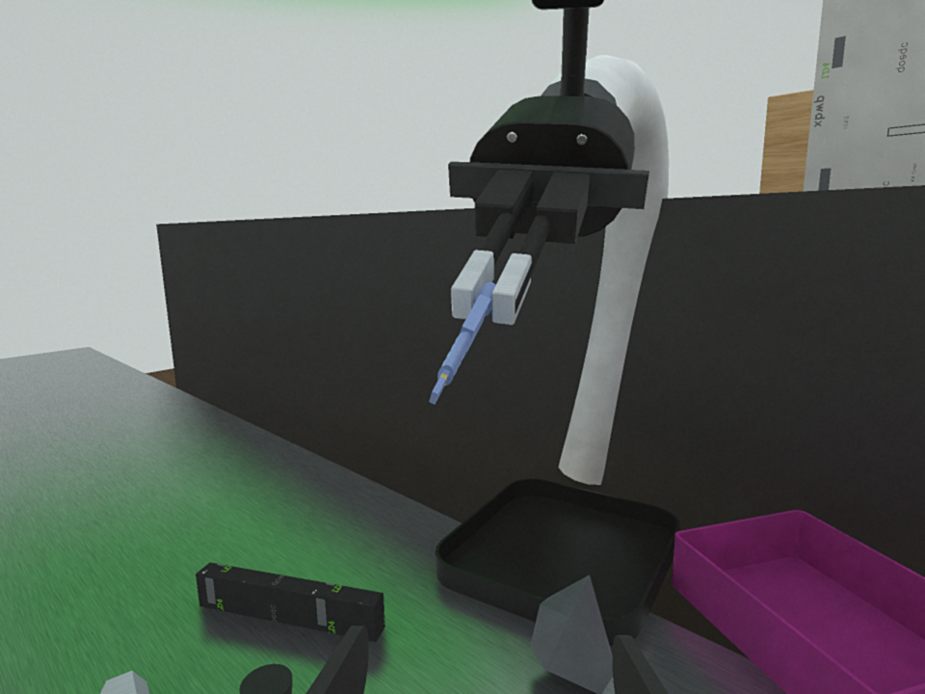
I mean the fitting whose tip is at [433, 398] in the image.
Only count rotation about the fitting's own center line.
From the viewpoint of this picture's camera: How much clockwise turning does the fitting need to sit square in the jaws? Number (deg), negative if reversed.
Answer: -18.5
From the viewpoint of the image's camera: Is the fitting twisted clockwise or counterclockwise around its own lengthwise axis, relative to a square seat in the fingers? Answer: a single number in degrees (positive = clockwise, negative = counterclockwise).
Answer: 18.5
